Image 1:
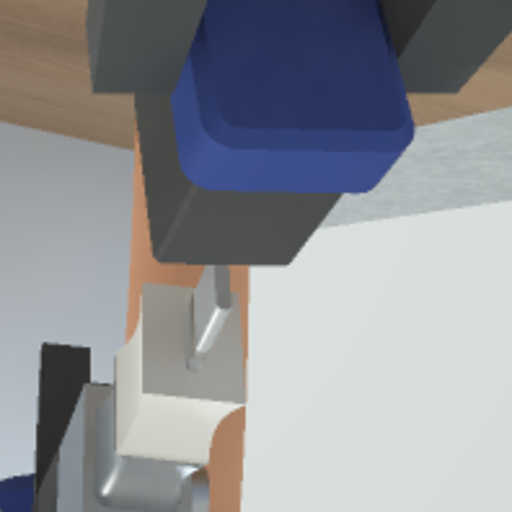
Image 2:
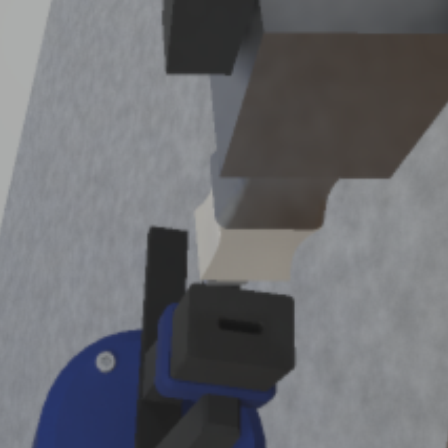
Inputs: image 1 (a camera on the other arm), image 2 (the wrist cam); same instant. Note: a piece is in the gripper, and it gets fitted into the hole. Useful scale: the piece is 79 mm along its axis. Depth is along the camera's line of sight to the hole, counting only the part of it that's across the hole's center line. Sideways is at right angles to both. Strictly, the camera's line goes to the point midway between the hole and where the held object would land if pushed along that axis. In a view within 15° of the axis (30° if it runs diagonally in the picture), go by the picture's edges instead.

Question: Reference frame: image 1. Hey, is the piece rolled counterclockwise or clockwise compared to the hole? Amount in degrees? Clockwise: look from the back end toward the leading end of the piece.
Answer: counterclockwise, 6°
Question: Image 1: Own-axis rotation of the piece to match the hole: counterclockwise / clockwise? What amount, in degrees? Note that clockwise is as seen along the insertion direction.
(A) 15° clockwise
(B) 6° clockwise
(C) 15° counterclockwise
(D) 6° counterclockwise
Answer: B
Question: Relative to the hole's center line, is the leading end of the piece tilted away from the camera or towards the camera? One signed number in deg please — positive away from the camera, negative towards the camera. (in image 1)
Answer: 2
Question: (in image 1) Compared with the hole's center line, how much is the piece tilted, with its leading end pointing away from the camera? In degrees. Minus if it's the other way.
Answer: 2
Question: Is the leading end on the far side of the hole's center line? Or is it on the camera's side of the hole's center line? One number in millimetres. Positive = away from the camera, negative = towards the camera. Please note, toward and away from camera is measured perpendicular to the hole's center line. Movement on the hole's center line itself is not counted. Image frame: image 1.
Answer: -2
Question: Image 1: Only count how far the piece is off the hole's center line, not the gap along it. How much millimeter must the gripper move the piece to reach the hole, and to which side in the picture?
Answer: 6 mm to the left
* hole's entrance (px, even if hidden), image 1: (210, 174)
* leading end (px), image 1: (222, 278)
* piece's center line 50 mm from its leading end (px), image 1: (138, 455)
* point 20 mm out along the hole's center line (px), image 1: (161, 264)
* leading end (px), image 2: (225, 280)
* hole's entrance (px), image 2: (241, 325)
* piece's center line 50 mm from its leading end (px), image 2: (294, 124)
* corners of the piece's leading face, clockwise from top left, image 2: (202, 275), (247, 276), (248, 285), (203, 285)
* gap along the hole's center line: 11 mm
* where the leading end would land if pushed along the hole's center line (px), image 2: (210, 301)
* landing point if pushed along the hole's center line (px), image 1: (255, 228)
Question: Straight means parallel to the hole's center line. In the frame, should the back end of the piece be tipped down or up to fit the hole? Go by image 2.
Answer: down
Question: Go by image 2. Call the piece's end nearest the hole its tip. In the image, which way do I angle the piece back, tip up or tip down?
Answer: Tip up
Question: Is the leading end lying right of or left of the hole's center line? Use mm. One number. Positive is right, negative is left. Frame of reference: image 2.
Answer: -5
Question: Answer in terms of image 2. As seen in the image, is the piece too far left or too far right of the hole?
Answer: Too far left
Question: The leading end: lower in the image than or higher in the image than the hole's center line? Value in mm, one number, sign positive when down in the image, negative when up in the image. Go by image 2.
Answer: -4
